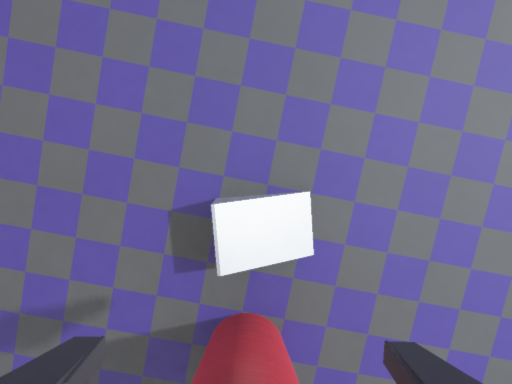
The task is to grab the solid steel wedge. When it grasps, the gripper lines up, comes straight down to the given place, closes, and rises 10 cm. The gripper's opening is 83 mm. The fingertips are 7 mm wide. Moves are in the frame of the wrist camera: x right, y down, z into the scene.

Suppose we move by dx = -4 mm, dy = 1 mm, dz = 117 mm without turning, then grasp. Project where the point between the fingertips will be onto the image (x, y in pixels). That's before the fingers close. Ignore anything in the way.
(245, 266)

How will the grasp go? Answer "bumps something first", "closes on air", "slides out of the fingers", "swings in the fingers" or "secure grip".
slides out of the fingers
